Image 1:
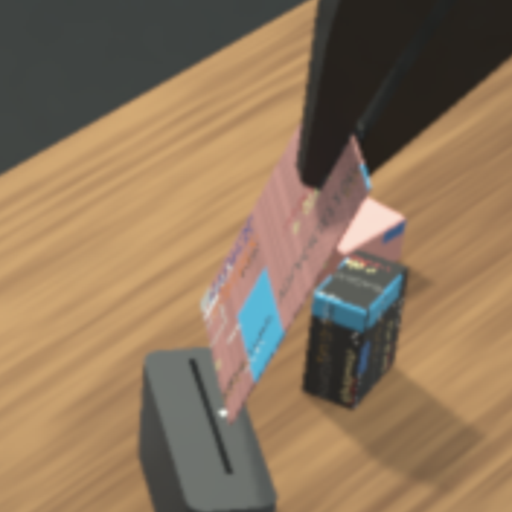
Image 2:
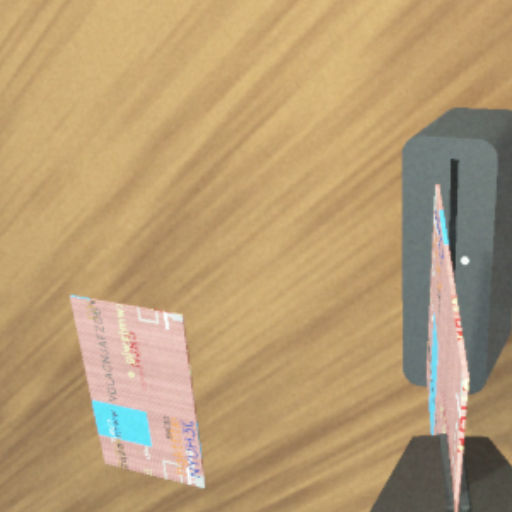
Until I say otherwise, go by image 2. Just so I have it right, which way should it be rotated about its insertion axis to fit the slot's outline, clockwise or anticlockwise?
Anticlockwise
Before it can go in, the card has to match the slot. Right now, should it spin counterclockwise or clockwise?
counterclockwise
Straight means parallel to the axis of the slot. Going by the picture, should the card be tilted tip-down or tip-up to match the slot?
tip-down
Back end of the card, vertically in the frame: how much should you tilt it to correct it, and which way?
4°, up
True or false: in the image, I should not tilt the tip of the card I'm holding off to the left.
True
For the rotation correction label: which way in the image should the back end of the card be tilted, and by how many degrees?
Left, 20°
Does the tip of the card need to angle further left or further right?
Further right
